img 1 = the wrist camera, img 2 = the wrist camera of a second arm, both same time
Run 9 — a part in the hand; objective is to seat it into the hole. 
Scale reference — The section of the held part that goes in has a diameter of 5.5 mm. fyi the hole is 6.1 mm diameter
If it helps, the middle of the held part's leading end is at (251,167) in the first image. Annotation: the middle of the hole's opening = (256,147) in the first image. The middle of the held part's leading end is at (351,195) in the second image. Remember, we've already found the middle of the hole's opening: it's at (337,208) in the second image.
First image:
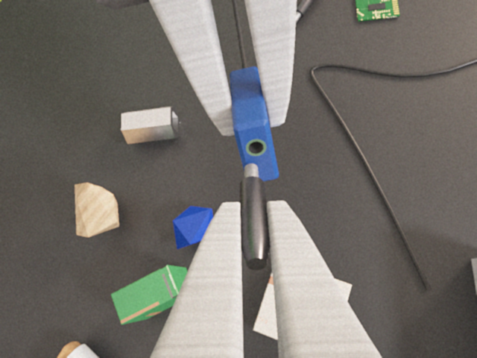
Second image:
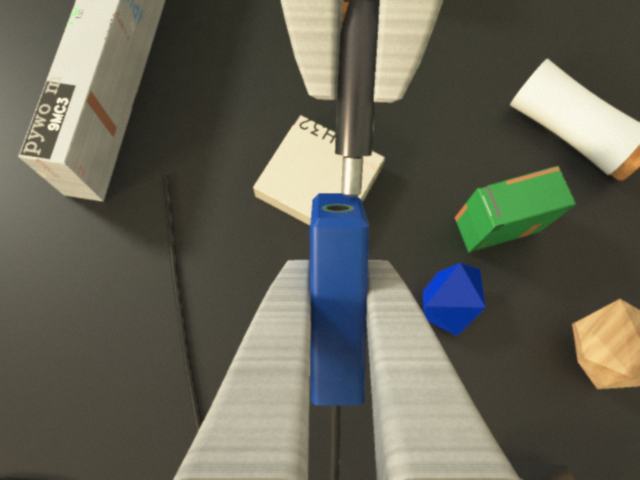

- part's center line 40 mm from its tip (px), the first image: (255,244)
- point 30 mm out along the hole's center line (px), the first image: (263,198)
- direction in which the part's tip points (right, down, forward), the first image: [-0.02, -0.65, 0.76]
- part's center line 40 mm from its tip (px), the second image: (359,36)
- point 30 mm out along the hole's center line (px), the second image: (338,85)
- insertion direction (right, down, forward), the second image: [0.00, 0.96, 0.29]
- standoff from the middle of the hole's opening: 1.4 mm
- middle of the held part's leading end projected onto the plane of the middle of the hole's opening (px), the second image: (350,200)
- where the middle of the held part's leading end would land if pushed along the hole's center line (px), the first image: (250,165)

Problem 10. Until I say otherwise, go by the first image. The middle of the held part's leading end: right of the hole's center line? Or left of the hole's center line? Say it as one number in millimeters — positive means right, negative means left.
-3.0

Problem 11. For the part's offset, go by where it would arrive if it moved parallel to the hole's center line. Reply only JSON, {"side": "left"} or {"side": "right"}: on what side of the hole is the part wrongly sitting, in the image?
{"side": "left"}

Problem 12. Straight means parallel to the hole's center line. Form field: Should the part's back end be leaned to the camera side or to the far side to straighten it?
The back end should be leaned 2° to the camera side.

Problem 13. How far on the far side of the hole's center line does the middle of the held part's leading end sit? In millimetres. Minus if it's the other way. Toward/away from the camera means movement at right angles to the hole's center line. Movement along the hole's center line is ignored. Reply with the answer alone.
8.5

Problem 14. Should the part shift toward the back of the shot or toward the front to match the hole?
Toward the front

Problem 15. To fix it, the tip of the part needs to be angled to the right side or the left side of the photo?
It needs to be angled to the left side.

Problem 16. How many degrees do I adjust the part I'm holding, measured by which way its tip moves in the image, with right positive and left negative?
-2°

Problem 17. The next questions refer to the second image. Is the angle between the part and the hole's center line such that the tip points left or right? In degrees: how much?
left, 2°

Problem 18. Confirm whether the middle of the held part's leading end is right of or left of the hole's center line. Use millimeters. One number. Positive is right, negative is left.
3.4
